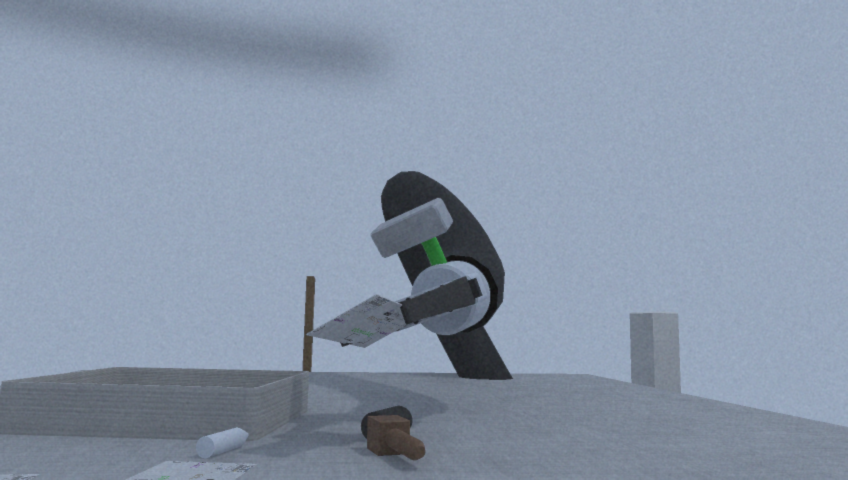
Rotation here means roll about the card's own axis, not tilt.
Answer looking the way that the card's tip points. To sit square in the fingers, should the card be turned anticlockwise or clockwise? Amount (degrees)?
12 degrees anticlockwise
